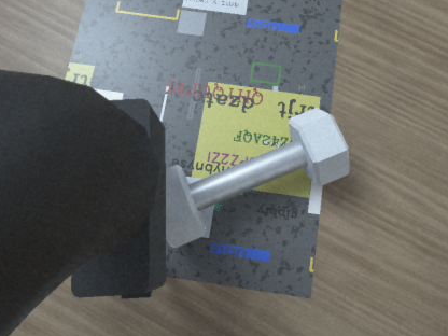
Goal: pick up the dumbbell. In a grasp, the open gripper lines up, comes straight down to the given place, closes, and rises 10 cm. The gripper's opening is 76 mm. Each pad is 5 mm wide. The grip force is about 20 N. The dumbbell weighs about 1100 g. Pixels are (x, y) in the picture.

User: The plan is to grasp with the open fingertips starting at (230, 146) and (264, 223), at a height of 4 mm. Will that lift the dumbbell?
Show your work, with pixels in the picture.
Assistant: Way in: clear.
The fingers overlap it by 36 mm from their tips.
Width at the pads: 23 mm
Once gripped, the pads press on it head-on.
Weight: about 1100 g
Center of mass: (248, 175), 3 mm horizontally from the middle of where it's gripped
The pads can hold that.
Answer: Yes
